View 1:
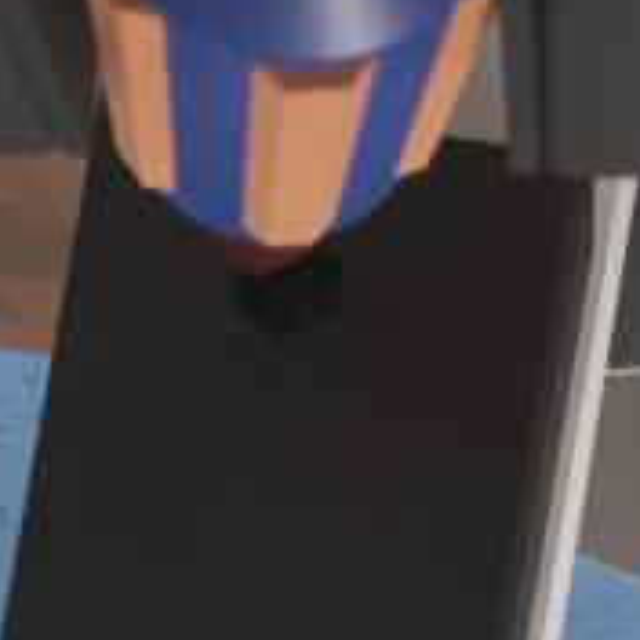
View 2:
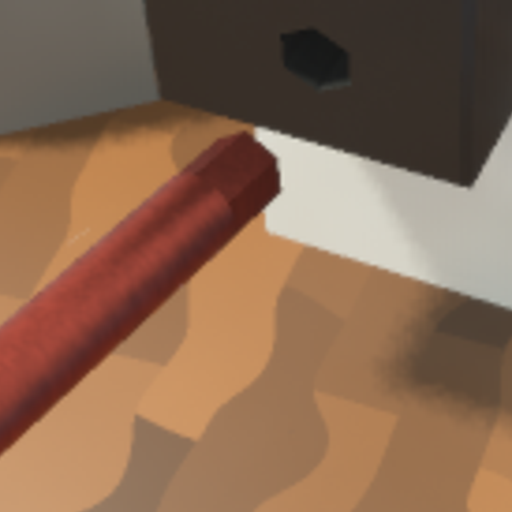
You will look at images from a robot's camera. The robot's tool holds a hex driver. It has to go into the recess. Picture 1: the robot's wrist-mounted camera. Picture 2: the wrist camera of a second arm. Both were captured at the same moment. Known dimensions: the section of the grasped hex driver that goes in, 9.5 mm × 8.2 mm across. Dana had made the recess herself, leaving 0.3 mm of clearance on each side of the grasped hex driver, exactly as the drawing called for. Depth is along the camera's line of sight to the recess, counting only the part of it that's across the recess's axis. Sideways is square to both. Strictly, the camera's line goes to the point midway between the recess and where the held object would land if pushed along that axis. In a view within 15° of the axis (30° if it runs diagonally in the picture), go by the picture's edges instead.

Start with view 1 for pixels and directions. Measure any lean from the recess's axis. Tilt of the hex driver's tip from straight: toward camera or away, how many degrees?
Away, 11°
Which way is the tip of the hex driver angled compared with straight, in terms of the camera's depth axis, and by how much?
Away from the camera, 11°
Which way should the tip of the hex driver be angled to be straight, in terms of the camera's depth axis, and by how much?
Toward the camera, 11°
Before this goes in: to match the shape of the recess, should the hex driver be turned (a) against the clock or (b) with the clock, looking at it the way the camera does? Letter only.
b
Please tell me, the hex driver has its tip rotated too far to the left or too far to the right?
Too far to the left.
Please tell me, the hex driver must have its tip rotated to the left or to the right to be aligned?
To the right.
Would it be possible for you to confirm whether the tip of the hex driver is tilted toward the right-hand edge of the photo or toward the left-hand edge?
It is tilted toward the left-hand edge.
